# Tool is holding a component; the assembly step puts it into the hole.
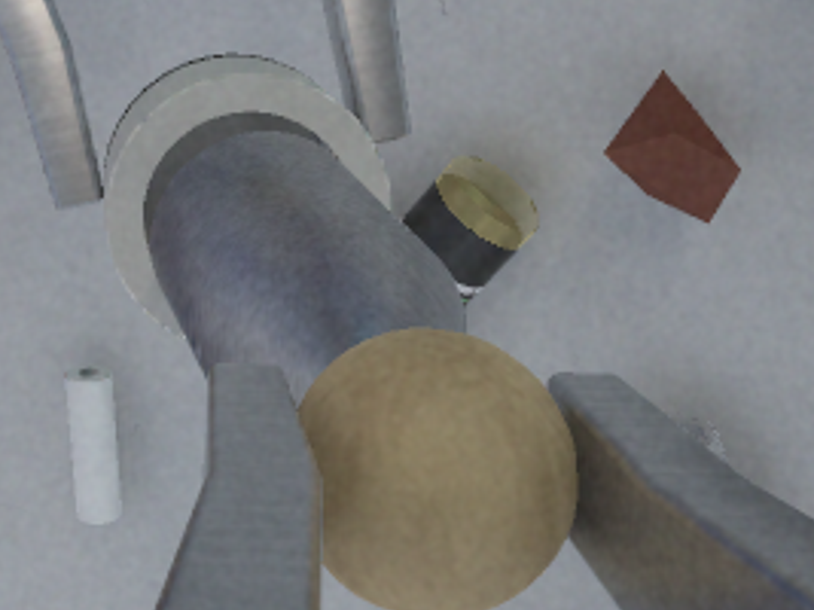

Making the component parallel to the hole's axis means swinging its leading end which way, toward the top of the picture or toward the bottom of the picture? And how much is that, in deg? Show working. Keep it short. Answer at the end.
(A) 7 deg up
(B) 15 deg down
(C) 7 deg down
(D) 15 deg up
Leading end at (257, 235)
50 mm back along its center line: (405, 439)
If it were straight, that would be at (325, 370)
The difference has a component of 72.5 px toward the bottom of the picture
At about 11.17 px/mm, that's 72.5 / 11.17 = 6.5 mm
Its rear end leans asin(6.5 / 50) = 7° that way, so its leading end points toward the top of the picture
=> C
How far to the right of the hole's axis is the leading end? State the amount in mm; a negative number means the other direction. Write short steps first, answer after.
Leading end at (257, 235), hole at (248, 216)
Gap along the axis ≈ 9.8 mm
Pushed straight in, it lands at (248, 217)
Its miss has a component of 0.6 px left
Scale that way ≈ 7.95 px/mm
Offset = 0.6 / 7.95 = 0.1 mm
=> -0.1
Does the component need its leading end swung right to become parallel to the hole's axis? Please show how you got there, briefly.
Leading end at (257, 235)
50 mm back along its center line: (405, 439)
If it were straight, that would be at (325, 370)
The difference has a component of 84.9 px right
At about 11.7 px/mm, that's 84.9 / 11.7 = 7.3 mm
Its rear end leans asin(7.3 / 50) = 8° that way, so its leading end points left
=> Yes
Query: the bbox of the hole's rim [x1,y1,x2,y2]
[143, 112, 354, 317]
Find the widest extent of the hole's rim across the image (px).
212 px
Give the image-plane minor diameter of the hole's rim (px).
204 px
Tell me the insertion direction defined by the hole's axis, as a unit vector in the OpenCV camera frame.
[-0.01, -0.18, 0.98]
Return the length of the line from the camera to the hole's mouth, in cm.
18.1 cm
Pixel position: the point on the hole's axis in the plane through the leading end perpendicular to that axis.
(257, 234)
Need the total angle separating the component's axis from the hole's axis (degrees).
11 deg
